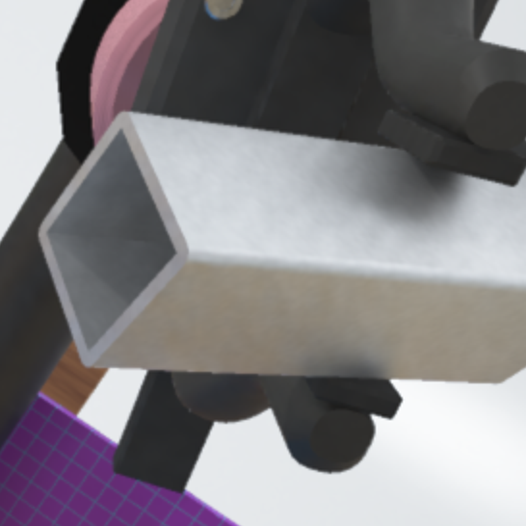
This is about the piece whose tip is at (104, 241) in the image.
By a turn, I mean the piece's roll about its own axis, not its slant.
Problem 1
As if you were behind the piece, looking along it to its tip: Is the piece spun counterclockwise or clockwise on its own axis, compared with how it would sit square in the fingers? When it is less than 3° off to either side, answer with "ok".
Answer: counterclockwise
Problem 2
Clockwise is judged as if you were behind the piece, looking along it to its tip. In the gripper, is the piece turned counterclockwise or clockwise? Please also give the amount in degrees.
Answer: 29° counterclockwise
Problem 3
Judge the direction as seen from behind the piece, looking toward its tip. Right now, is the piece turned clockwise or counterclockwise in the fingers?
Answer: counterclockwise
